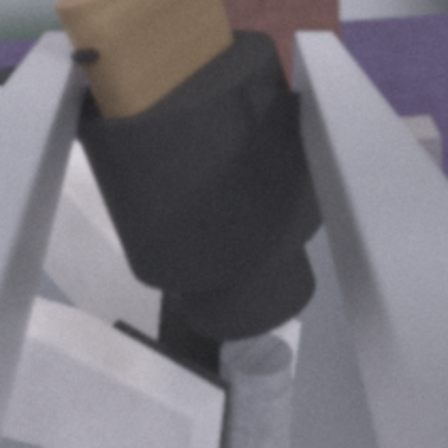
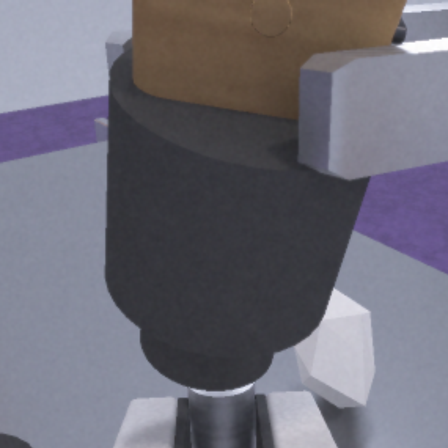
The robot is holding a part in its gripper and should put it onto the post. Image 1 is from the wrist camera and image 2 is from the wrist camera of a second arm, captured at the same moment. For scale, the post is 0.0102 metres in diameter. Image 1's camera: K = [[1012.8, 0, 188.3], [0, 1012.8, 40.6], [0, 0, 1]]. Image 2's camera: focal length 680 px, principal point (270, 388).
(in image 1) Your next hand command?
Tilt the part's tail end 19° to the right, pivoting on its leading end. Shift the part 0.8 mm to the right and 2.4 mm toward the viewer. Then slide it straight on.
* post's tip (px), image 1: (256, 352)
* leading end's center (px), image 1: (252, 300)
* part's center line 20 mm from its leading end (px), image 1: (207, 175)
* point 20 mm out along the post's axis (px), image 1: (260, 225)
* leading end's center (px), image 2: (207, 343)
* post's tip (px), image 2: (220, 378)
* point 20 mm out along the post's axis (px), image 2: (214, 247)
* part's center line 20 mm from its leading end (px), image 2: (229, 221)
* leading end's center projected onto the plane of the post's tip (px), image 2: (210, 385)
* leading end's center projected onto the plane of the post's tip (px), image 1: (251, 342)
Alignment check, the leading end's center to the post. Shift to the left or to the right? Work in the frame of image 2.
right
